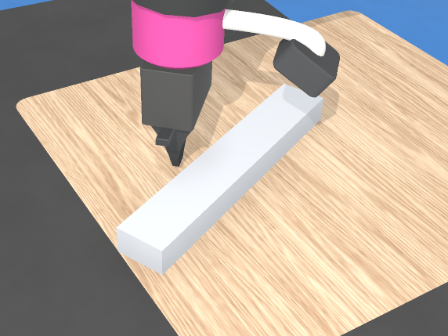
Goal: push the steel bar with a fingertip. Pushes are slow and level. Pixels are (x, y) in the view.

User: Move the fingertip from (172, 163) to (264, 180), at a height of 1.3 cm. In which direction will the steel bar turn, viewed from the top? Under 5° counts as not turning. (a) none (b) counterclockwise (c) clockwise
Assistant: b
